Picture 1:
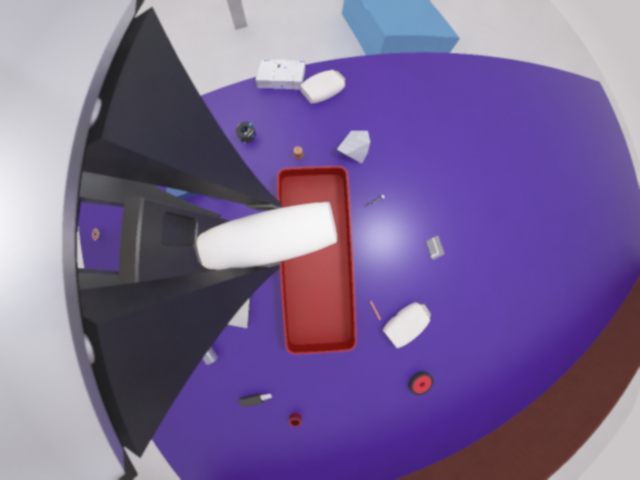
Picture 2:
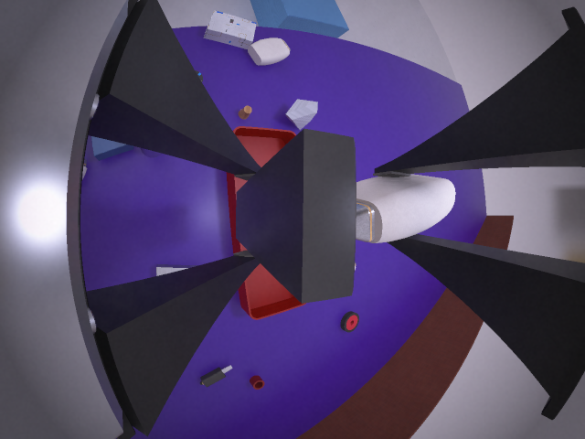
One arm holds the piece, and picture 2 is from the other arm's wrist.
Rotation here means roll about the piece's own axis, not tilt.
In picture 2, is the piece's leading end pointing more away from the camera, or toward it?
toward
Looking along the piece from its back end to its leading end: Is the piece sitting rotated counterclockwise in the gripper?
yes
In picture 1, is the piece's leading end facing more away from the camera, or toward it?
away
